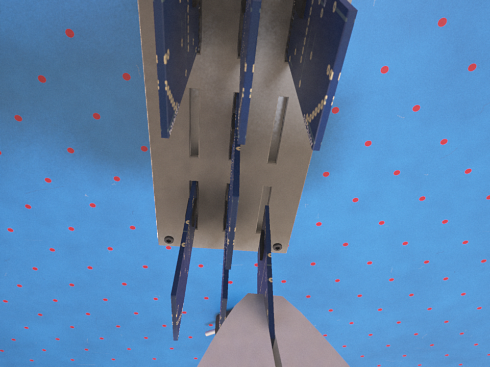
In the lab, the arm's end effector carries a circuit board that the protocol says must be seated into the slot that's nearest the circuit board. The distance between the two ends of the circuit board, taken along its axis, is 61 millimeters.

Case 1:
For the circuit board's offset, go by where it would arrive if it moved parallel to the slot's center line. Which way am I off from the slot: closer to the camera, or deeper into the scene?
Deeper into the scene.
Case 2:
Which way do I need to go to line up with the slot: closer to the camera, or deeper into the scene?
Closer to the camera.
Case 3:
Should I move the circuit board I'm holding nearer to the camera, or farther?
I should move it nearer.
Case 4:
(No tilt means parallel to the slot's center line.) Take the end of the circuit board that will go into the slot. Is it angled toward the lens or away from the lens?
Away from the lens
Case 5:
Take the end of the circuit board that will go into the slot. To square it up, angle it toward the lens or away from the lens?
Toward the lens
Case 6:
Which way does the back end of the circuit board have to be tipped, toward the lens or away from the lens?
Away from the lens
